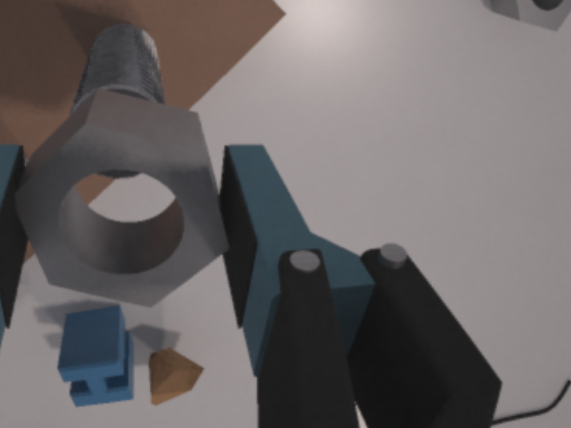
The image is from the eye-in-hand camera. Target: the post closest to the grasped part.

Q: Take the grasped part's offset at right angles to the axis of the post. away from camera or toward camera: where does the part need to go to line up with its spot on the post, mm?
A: toward camera, 9.2 mm

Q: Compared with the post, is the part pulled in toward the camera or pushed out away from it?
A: Pushed out

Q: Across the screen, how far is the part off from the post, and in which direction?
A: 2.7 mm to the right

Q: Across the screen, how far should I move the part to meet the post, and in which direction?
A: 2.7 mm to the left

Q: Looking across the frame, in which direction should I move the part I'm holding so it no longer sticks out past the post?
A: To the left.

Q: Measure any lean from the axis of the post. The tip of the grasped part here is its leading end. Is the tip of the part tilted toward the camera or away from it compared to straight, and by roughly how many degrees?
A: Toward the camera, 1.9°

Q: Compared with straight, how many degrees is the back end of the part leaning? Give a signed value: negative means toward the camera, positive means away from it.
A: +1.9°

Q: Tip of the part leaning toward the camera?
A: Yes

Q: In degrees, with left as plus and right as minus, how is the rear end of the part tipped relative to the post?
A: +2.6°

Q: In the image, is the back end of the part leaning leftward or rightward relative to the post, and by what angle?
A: Leftward, 2.6°

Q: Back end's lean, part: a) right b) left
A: b
